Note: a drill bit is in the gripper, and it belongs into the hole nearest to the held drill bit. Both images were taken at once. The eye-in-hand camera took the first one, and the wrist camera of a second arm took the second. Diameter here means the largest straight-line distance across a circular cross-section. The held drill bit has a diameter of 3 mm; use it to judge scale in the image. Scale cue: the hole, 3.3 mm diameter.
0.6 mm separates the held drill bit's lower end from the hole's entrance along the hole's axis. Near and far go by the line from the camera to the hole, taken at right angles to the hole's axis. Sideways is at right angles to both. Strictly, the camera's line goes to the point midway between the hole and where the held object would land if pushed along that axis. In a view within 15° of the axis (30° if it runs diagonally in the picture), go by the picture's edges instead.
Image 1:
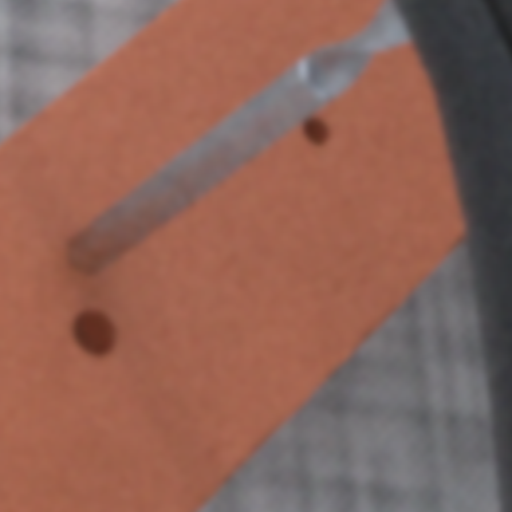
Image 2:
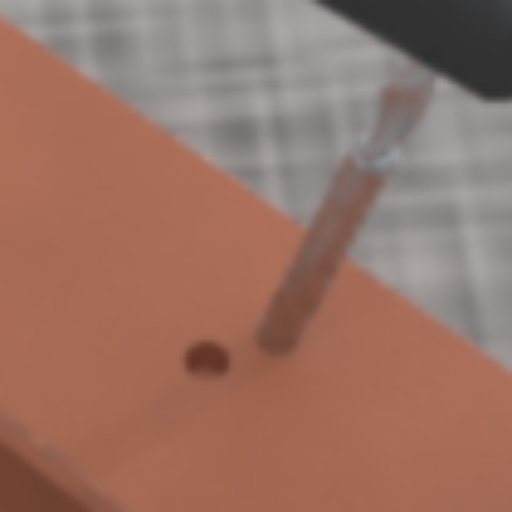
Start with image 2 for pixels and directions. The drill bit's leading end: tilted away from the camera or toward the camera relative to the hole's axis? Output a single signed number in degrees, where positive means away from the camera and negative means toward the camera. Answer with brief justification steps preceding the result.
Leading end at (275, 338)
30 mm back along its center line: (397, 110)
If it were straight, that would be at (317, 39)
The difference has a component of 54.6 px toward the camera
At about 13.51 px/mm, that's 54.6 / 13.51 = 4.0 mm
Its back end leans asin(4.0 / 30) = 8° that way, so its leading end points away from the camera
Answer: 8

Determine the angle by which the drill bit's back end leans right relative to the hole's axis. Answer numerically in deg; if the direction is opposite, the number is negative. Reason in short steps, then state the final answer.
Leading end at (275, 338)
30 mm back along its center line: (397, 110)
If it were straight, that would be at (317, 39)
The difference has a component of 87.3 px right
At about 17.29 px/mm, that's 87.3 / 17.29 = 5.0 mm
Its back end leans asin(5.0 / 30) = 10° that way, so its leading end points left
Answer: 10

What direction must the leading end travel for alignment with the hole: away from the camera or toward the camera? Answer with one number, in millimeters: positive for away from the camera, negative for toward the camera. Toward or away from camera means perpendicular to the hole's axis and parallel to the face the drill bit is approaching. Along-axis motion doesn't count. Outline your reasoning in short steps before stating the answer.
Image 2: leading end at (275, 338), hole at (207, 360)
Image 1: leading end at (82, 257), hole at (94, 332)
Let g be the gap along the axis, d the offset away from image 2's camera, and s the offset to the right in image 2
s ≈ 4.5 mm
In image 2 it looks 1.9 mm out along the axis: 0.57 g + 0.82 d - 0.02 s = 1.9
In image 1 it looks 2.1 mm out along the axis: 0.52 g - 0.56 d + 0.65 s = 2.1
Solving: g = 0.6 mm, d = 2.0 mm
Answer: -2.0

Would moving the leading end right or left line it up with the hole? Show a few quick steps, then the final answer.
Leading end at (275, 338), hole at (207, 360)
Gap along the axis ≈ 0.6 mm
Pushed straight in, it lands at (274, 343)
Its miss has a component of 65.3 px right
Scale that way ≈ 14.4 px/mm
Offset = 65.3 / 14.4 = 4.5 mm
Answer: left
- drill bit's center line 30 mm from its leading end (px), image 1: (367, 41)
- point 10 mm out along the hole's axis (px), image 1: (162, 285)
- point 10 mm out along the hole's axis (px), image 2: (215, 273)
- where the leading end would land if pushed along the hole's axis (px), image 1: (78, 260)

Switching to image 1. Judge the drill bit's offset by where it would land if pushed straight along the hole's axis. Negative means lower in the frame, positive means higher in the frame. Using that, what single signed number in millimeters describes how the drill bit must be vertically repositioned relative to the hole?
-4.4 mm

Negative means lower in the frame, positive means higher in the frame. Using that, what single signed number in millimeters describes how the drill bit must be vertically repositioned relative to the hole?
-4.4 mm
